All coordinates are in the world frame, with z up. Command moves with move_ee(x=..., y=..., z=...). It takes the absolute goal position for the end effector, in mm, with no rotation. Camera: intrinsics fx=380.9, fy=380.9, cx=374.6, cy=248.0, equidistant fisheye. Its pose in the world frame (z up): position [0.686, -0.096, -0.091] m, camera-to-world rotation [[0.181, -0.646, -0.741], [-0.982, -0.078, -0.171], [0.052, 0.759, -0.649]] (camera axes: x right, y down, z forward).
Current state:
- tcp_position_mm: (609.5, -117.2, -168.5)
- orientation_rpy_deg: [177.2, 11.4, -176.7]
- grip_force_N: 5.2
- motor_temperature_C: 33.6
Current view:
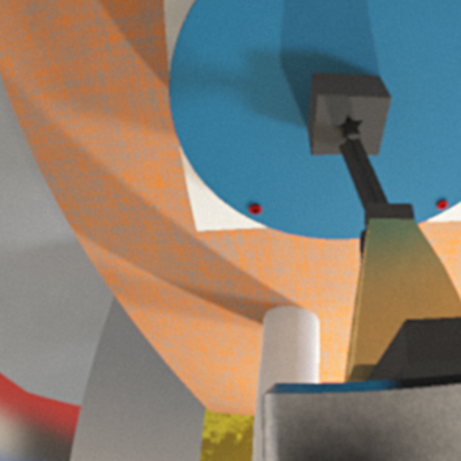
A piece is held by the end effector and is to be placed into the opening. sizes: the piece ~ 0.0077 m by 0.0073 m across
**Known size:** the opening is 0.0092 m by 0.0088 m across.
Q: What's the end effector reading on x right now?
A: 609.5
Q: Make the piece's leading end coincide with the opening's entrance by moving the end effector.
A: move_ee(x=614.5, y=-116.6, z=-171.2)
